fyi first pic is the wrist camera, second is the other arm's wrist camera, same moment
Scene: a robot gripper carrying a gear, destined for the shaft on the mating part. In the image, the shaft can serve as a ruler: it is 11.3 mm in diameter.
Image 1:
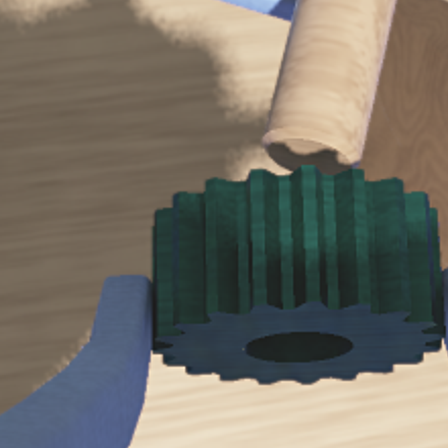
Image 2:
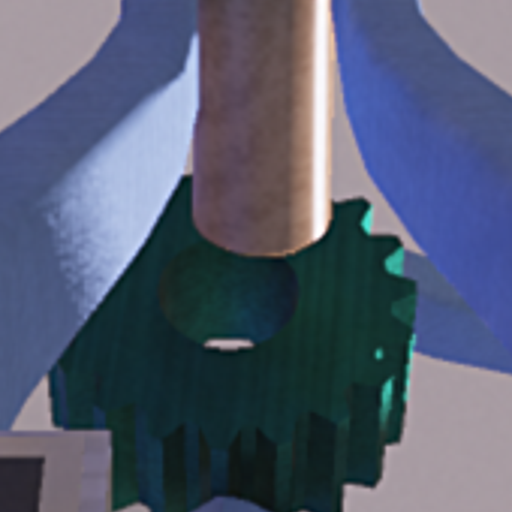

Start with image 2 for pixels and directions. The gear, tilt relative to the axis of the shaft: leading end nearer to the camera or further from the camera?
nearer

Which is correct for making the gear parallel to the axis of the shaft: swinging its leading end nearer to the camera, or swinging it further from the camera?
further

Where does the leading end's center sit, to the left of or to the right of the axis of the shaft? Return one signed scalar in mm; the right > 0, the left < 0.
-2.7

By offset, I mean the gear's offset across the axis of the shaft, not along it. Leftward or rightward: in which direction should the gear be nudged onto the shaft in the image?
Rightward

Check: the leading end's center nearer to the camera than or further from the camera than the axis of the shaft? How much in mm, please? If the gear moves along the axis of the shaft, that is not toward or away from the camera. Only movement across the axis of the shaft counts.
nearer, 0.1 mm
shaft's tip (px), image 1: [309, 159]
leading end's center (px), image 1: [293, 223]
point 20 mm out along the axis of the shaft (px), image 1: [269, 325]
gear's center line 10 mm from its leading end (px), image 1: [297, 308]
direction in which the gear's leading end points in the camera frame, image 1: [-0.02, -0.96, 0.28]
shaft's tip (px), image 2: [261, 222]
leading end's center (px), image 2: [228, 290]
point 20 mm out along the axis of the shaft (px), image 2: [259, 410]
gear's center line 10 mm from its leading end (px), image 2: [228, 362]
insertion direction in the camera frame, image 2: [-0.01, -0.88, -0.48]
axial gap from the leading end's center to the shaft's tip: 6.9 mm
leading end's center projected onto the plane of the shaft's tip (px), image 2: [228, 223]
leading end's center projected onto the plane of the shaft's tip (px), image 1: [307, 168]
